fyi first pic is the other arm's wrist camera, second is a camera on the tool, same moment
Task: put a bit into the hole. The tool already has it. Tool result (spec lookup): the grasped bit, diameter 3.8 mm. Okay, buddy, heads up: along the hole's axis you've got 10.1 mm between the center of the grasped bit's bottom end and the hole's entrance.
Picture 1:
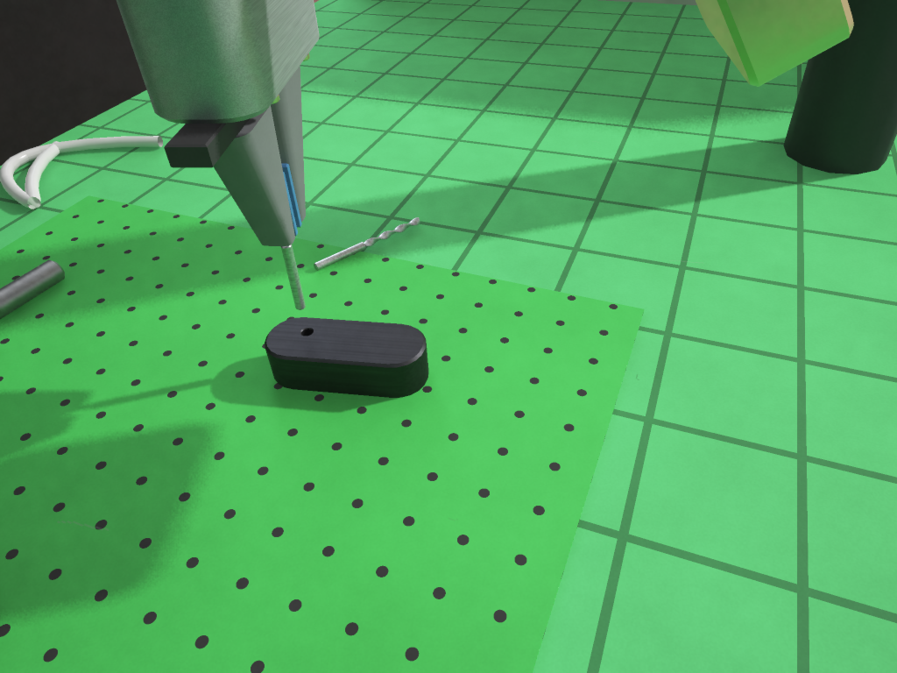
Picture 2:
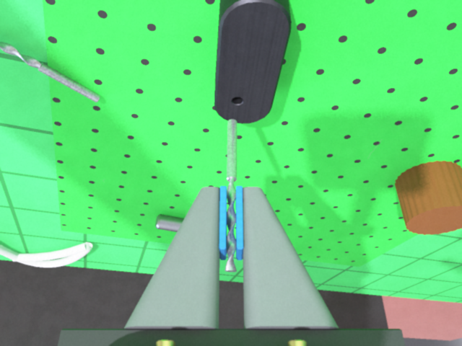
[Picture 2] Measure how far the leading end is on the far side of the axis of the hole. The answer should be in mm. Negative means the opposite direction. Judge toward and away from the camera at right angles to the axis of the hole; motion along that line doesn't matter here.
1.0
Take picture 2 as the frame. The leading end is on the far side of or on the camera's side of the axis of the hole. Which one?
far side
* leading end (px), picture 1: (300, 307)
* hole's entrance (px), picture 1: (306, 331)
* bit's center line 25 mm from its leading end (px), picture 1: (287, 251)
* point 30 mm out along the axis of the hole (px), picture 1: (291, 266)
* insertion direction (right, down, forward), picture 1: [0.04, 0.76, 0.65]
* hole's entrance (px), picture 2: (237, 101)
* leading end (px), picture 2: (232, 121)
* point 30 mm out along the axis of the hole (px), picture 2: (238, 161)
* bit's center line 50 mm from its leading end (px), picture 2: (231, 237)
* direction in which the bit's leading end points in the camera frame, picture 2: [0.01, -0.84, 0.54]
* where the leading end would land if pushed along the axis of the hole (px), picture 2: (232, 102)
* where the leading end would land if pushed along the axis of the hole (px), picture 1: (305, 328)
